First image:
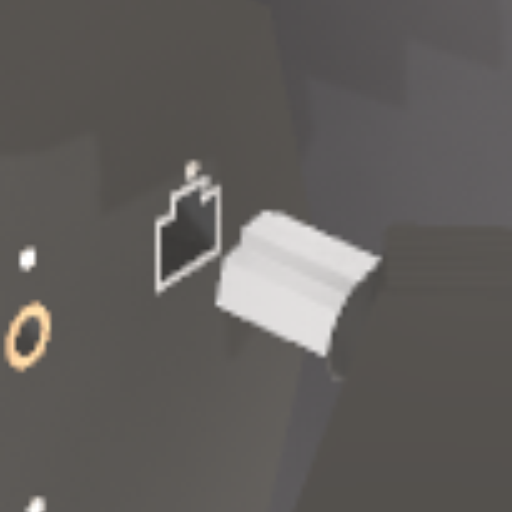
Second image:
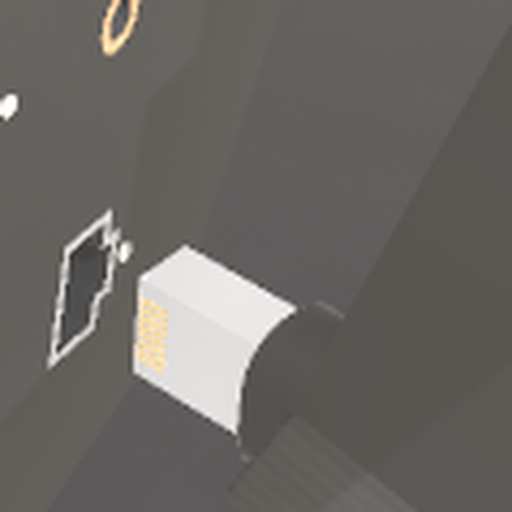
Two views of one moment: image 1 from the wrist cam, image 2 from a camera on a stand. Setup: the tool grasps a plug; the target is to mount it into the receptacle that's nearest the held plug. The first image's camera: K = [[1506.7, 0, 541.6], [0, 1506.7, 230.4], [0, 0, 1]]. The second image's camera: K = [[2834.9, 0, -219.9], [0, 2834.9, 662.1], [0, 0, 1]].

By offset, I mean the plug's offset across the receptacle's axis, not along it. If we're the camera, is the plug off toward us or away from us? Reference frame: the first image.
toward us
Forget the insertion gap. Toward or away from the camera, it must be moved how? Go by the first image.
Away from the camera
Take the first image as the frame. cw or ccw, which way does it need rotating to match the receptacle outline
cw
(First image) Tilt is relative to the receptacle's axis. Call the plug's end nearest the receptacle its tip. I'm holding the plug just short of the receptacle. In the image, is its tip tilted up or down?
Up
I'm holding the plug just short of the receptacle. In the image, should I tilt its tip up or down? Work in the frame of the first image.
Down
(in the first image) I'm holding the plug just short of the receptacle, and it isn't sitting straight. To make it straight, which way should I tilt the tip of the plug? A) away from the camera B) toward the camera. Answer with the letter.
A
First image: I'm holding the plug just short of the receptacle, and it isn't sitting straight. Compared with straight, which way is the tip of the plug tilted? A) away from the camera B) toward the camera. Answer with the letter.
B
